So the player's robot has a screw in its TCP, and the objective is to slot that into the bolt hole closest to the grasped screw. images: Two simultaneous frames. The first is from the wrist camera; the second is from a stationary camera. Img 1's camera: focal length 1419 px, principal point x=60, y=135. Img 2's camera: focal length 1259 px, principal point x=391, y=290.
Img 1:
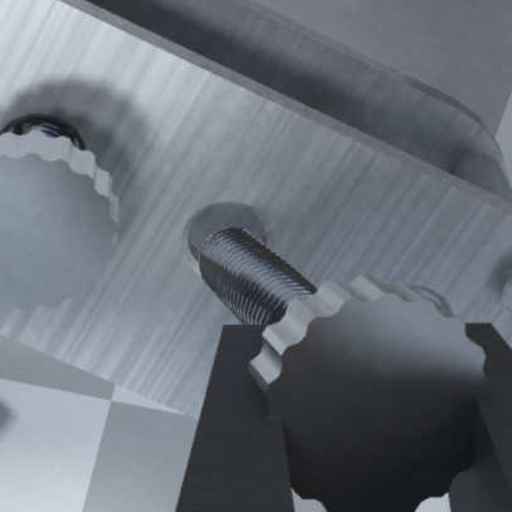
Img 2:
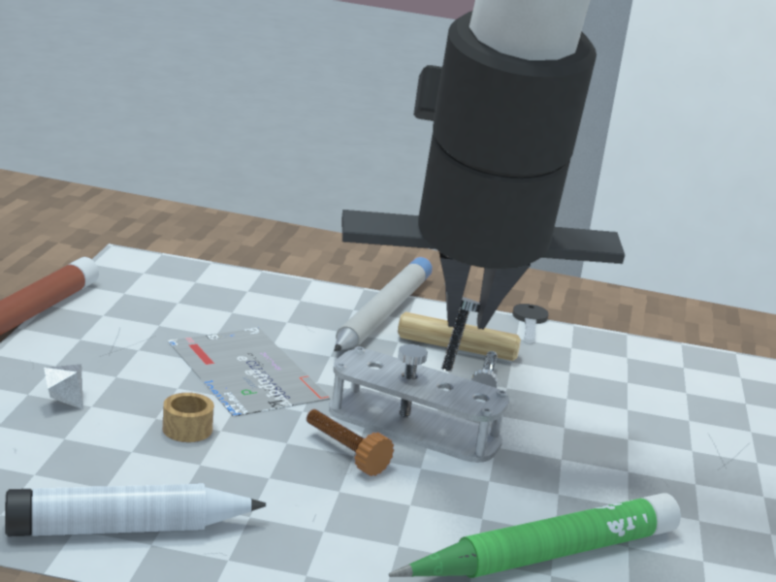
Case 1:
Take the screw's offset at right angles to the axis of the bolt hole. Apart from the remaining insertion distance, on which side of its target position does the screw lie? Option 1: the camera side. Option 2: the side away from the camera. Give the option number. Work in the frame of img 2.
2
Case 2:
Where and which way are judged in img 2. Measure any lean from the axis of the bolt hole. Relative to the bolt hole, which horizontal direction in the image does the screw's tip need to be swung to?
Right
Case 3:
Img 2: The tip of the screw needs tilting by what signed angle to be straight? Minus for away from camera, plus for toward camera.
-17°
